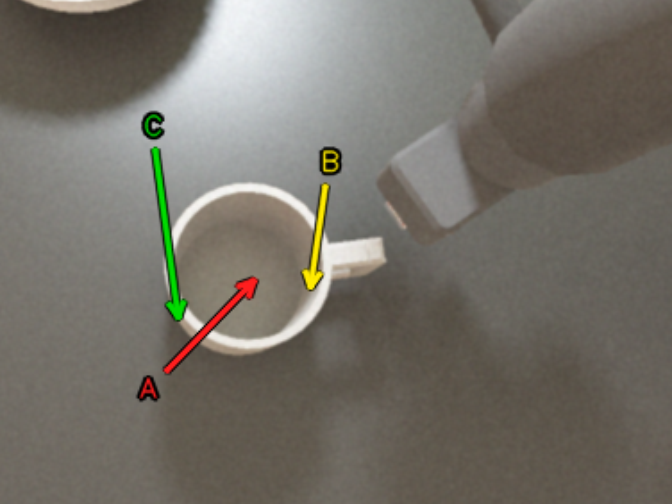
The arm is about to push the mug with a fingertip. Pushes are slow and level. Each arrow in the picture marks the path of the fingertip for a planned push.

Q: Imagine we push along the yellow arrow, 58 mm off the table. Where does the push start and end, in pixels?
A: From [325, 186] to [310, 286]

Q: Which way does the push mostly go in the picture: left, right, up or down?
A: down

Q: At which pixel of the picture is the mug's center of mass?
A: [253, 275]

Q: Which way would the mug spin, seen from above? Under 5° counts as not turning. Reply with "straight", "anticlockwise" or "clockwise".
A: clockwise
